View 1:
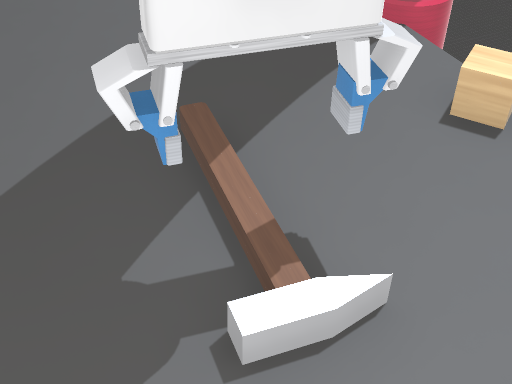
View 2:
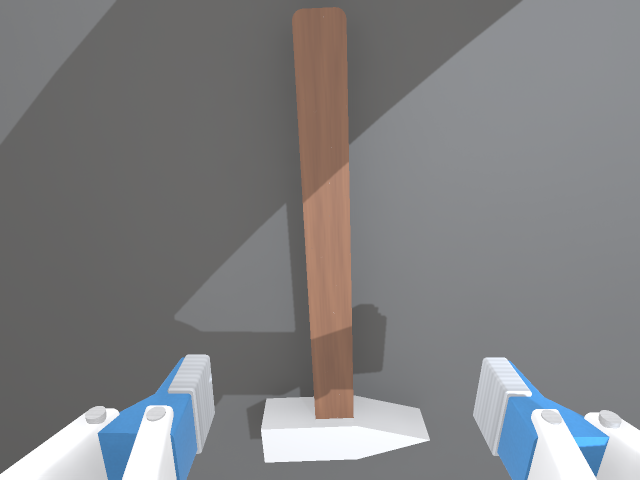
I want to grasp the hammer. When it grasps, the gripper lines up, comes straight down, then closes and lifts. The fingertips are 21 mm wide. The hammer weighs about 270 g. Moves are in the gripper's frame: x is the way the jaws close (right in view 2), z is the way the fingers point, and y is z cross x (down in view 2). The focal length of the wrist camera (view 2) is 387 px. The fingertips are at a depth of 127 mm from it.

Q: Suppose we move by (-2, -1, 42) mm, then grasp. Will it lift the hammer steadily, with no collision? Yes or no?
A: No

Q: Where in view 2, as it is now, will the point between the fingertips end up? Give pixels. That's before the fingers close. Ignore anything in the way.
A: (334, 316)
